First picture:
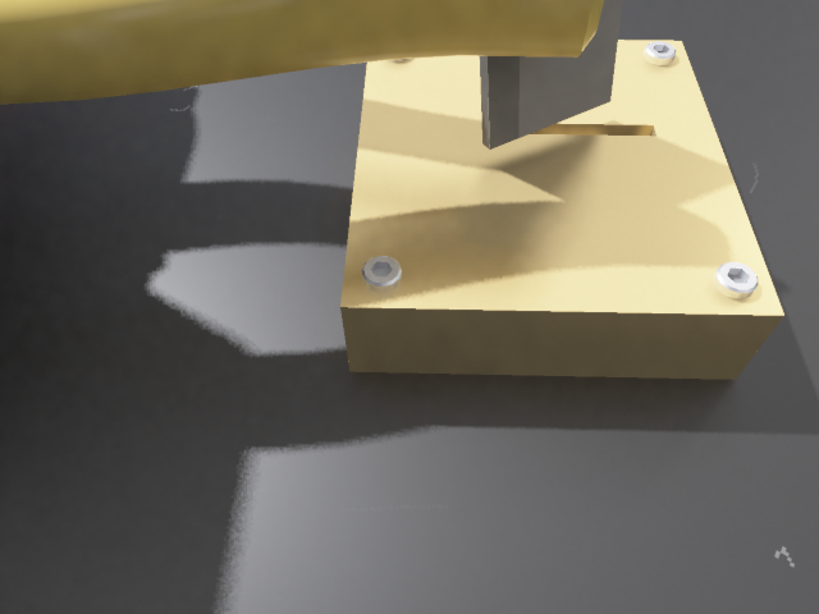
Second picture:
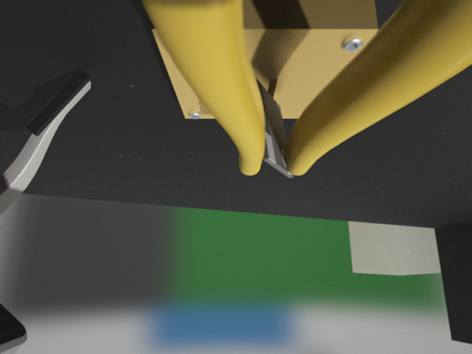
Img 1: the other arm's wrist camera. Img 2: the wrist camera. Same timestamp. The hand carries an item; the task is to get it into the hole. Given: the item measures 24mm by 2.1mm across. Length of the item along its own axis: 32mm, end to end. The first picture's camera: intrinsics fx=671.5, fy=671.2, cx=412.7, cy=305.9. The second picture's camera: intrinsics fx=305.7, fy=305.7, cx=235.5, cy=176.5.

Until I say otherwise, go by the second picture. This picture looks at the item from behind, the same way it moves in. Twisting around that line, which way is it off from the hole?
Counterclockwise.

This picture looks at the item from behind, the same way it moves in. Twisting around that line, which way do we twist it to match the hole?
Clockwise.

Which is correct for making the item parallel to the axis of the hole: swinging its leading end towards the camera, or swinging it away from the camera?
towards

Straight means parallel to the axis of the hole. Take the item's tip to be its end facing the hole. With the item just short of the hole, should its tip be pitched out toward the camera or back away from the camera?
Out toward the camera

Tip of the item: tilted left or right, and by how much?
Left by 7°

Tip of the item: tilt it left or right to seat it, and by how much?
Right by 7°

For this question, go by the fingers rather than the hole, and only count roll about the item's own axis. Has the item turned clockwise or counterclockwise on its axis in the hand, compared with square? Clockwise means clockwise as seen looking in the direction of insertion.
counterclockwise

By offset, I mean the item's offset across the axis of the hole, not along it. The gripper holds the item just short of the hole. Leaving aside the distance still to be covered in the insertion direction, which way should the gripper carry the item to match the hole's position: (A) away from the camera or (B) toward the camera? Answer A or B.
A

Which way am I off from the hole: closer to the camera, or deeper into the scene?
Closer to the camera.

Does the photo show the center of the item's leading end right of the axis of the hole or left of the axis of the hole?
left

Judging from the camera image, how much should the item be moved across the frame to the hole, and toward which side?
1.6 mm toward the right
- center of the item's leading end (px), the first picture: (547, 123)
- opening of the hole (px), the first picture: (582, 129)
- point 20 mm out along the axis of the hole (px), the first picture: (610, 20)
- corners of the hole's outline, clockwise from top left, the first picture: (509, 122), (653, 125), (656, 136), (510, 133)
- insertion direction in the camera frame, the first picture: [0.00, 0.59, 0.80]
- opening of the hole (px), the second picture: (270, 95)
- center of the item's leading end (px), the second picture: (266, 93)
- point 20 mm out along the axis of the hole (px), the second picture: (271, 140)
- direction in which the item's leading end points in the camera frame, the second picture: [-0.12, -0.93, 0.34]
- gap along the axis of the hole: 3.1 mm
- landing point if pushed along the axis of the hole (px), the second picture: (266, 86)
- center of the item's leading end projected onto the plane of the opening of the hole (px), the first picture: (545, 137)
